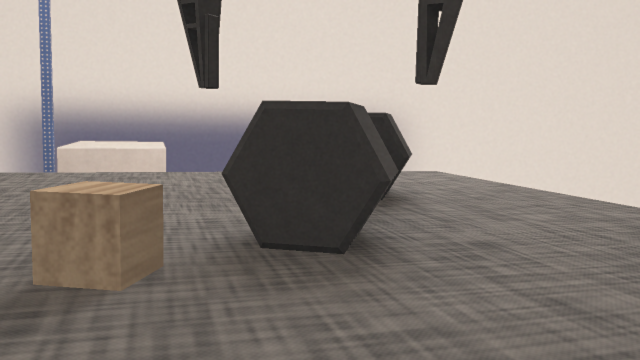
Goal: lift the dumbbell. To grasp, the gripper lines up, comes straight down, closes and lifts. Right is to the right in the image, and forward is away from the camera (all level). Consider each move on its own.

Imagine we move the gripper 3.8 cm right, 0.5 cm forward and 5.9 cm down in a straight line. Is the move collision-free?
No.

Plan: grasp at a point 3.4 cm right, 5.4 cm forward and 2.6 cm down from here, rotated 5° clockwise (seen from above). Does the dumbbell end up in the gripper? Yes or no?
No
